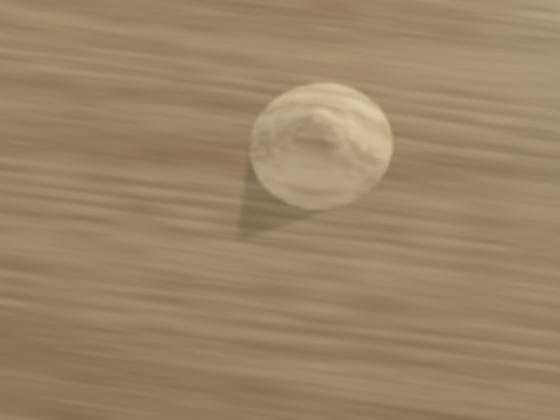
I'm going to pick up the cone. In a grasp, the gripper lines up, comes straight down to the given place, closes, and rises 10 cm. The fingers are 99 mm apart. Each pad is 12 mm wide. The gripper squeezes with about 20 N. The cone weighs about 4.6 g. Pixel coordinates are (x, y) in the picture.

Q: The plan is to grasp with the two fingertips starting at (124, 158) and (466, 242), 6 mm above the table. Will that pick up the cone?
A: No.
